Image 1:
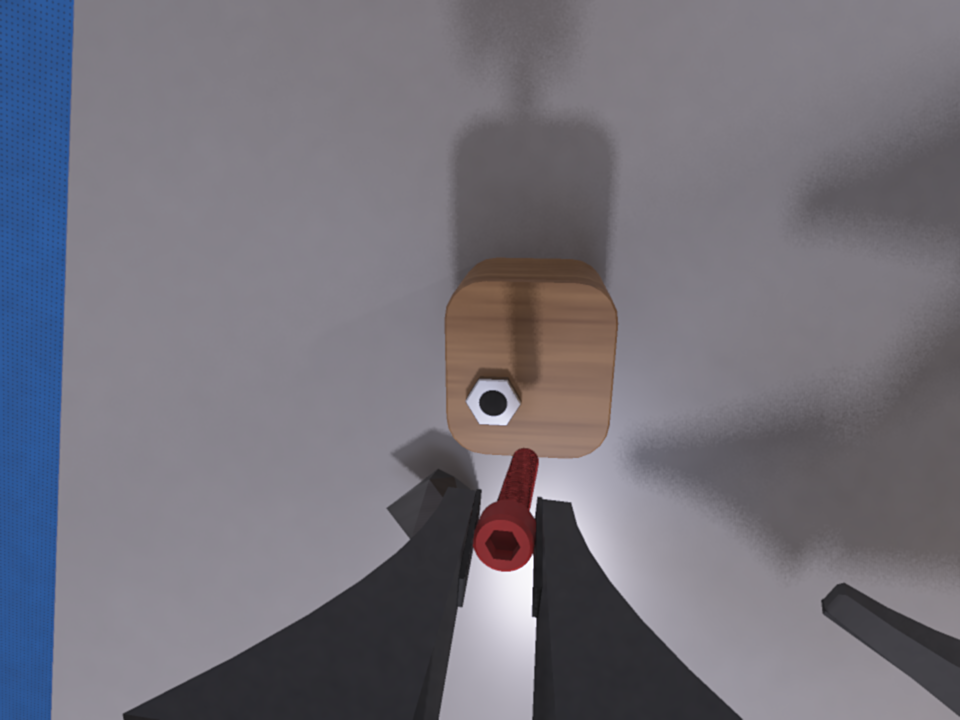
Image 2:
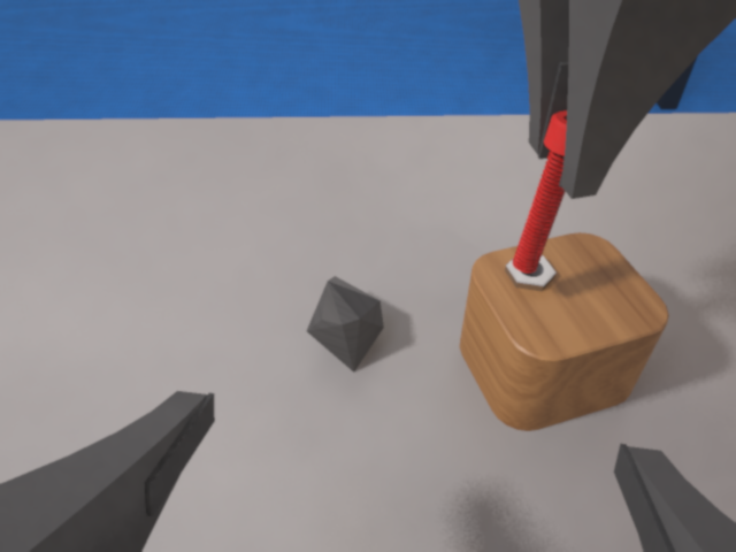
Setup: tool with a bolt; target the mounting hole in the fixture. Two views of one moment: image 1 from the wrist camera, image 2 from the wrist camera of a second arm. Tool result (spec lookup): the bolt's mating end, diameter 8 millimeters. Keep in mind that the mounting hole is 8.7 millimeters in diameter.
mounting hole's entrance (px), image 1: (493, 403)
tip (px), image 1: (525, 460)
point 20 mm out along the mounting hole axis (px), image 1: (486, 432)
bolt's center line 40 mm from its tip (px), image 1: (508, 525)
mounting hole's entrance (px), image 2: (531, 268)
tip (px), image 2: (524, 265)
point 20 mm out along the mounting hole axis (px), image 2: (542, 223)
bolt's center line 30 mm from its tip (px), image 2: (554, 182)
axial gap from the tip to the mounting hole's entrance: 14.1 mm
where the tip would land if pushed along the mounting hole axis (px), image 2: (516, 296)
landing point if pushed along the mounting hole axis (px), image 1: (526, 438)
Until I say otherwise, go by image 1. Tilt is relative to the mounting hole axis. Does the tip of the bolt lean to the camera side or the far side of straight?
It leans to the far side, by 8°.
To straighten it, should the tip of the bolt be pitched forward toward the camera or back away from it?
The tip should be pitched forward toward the camera.
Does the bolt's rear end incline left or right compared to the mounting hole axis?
left
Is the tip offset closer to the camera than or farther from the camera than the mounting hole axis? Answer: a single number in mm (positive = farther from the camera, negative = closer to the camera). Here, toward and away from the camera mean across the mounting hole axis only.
9.9
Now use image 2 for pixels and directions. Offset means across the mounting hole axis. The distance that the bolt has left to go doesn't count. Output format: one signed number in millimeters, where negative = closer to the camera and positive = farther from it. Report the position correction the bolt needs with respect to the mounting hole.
15.0
